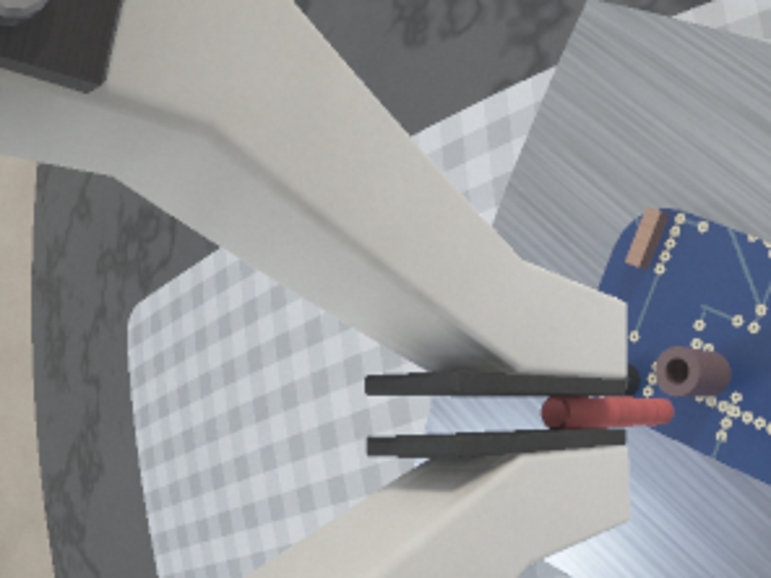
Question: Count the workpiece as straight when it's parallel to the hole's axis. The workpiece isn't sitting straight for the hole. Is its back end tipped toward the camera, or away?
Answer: Toward

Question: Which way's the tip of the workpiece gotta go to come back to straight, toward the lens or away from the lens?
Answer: Toward

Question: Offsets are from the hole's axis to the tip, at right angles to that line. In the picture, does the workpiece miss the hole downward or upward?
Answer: It misses downward in the picture.

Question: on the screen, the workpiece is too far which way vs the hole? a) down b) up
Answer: a
